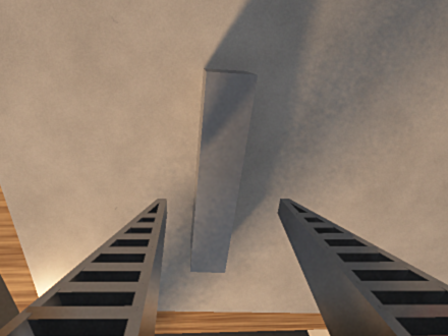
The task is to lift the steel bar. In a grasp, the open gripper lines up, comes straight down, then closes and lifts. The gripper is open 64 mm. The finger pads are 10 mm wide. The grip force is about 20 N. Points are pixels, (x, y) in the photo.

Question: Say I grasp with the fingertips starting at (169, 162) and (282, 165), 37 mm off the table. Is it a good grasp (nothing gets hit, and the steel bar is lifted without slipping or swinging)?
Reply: No
